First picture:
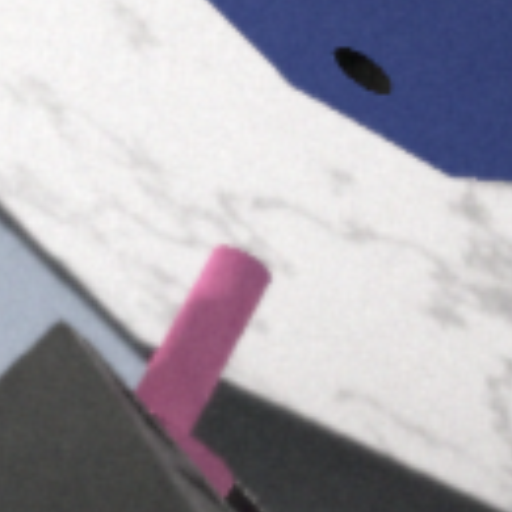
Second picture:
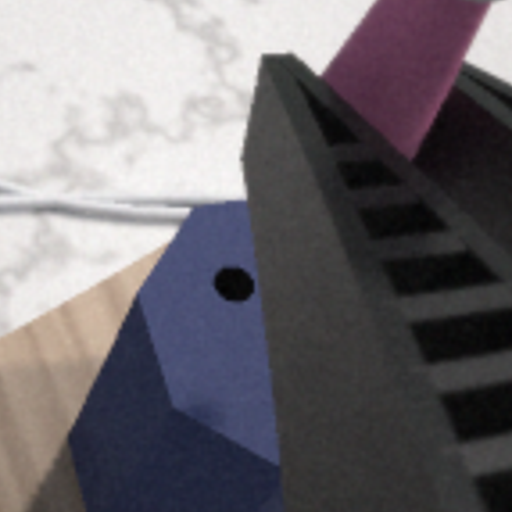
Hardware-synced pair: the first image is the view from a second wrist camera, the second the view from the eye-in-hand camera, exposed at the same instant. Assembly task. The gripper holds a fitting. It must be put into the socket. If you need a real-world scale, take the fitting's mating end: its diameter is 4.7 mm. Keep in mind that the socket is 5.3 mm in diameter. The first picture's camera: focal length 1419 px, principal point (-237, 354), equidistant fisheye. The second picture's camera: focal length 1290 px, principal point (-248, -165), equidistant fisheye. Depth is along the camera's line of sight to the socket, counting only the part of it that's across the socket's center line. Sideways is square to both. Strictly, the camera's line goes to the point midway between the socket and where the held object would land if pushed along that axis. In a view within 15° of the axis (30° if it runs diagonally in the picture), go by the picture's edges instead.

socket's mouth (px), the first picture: (362, 70)
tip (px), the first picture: (243, 262)
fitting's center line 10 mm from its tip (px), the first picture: (177, 384)
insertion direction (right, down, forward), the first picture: [0.62, -0.79, 0.01]
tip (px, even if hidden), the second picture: (299, 216)
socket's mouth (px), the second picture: (234, 284)
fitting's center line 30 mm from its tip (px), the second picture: (398, 64)
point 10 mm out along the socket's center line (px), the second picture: (259, 237)
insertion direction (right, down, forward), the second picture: [-0.02, 0.78, 0.62]
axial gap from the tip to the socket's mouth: 19 mm
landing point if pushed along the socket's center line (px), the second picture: (247, 306)
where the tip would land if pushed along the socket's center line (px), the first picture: (383, 63)
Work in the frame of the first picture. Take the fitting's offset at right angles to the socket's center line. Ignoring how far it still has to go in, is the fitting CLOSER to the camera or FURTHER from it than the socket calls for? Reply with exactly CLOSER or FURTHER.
CLOSER
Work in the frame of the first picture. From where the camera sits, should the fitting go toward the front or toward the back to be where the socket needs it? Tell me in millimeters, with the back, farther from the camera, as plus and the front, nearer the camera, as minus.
+3 mm
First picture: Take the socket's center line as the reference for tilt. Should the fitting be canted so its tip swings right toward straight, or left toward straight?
Right
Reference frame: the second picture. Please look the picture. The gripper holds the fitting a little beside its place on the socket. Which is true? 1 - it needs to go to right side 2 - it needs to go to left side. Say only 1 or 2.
2
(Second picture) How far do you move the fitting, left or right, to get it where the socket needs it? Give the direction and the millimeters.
3 mm left
